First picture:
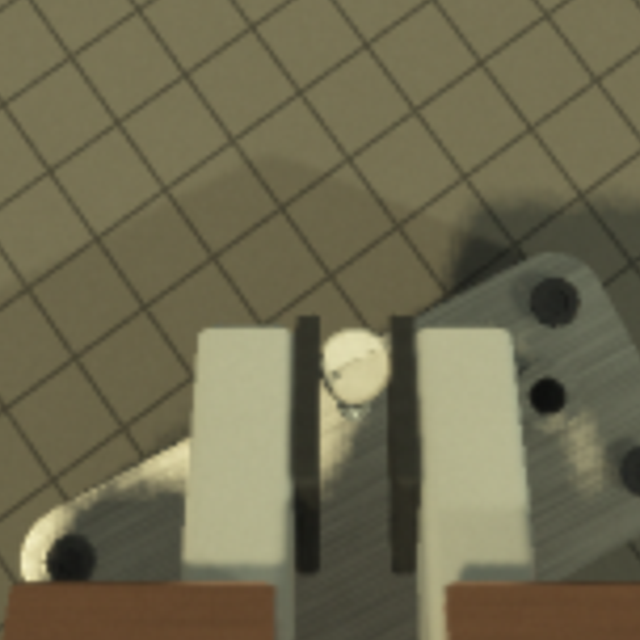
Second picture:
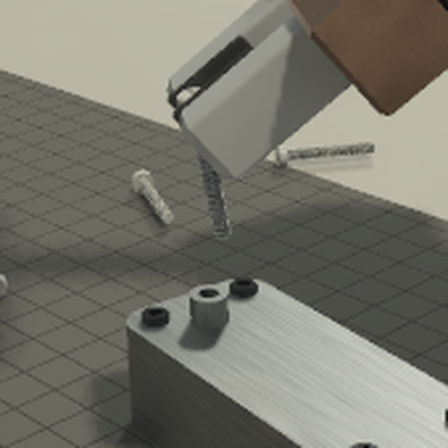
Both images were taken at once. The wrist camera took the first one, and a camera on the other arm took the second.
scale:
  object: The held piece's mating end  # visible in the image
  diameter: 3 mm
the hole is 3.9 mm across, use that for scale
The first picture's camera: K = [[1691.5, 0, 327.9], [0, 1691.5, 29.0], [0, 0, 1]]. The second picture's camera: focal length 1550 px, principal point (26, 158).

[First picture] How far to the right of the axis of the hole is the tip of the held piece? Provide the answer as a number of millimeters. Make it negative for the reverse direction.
-21
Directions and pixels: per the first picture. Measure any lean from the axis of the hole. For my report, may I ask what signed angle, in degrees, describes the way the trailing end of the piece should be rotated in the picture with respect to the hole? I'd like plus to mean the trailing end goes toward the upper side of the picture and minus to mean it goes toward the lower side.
-9°
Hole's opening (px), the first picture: (547, 396)
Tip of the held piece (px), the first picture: (353, 405)
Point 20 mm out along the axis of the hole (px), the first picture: (574, 403)
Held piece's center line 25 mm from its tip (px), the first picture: (355, 366)
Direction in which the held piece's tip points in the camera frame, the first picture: [0.01, 0.33, 0.94]
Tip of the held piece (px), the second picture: (223, 236)
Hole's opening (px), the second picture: (208, 293)
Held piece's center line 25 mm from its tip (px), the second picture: (194, 98)
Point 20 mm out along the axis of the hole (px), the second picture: (205, 192)
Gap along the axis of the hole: 21 mm
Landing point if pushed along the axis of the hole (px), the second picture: (226, 346)
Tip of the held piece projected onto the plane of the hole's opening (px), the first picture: (350, 398)
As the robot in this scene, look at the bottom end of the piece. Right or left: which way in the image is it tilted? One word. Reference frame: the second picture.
right
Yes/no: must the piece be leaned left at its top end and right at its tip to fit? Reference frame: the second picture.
no
